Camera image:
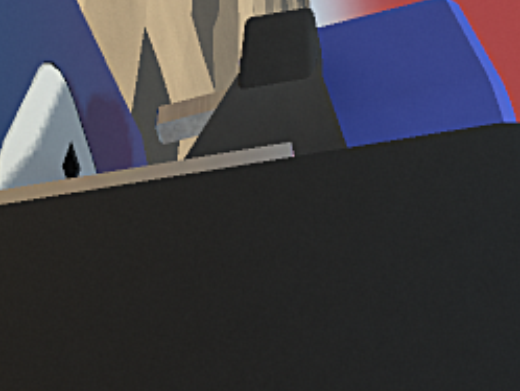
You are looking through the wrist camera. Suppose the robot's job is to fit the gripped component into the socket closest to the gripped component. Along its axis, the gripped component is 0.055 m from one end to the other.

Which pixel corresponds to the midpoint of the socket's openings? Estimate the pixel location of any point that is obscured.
[58, 205]
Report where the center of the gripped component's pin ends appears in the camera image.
[154, 159]
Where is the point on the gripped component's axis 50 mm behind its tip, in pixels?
[453, 82]
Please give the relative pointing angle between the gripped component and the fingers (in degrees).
94°
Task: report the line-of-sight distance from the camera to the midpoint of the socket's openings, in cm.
16.5 cm
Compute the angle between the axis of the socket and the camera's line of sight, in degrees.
72°
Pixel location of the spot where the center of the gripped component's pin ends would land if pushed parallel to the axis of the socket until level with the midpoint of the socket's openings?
[68, 176]
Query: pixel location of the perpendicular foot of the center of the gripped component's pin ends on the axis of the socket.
[148, 187]
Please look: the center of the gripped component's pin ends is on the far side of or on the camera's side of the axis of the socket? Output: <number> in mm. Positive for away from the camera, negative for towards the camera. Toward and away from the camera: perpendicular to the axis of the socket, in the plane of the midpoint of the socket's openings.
7
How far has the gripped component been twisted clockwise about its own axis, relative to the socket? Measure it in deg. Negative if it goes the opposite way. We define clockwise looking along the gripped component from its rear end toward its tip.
0
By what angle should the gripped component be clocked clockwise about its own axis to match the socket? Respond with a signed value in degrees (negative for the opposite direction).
0
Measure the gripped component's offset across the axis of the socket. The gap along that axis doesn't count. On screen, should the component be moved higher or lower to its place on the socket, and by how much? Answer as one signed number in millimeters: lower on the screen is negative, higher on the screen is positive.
-4 mm
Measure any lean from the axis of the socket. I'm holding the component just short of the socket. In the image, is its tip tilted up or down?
Down
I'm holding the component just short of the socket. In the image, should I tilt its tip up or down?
Up
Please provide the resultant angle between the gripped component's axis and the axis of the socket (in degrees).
3°
